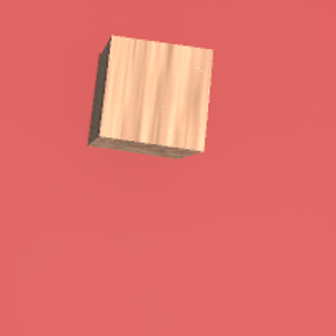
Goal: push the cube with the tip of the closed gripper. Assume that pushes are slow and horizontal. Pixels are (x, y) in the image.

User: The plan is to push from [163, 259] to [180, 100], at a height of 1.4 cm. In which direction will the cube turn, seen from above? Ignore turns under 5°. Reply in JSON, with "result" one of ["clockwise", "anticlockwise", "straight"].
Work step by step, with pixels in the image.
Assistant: In the image, it goes mostly up.
The center of mass is at [147, 100].
The push's line passes right of the center of mass.
Pushing up, right of the center of mass, turns it counterclockwise.
Answer: {"result": "anticlockwise"}
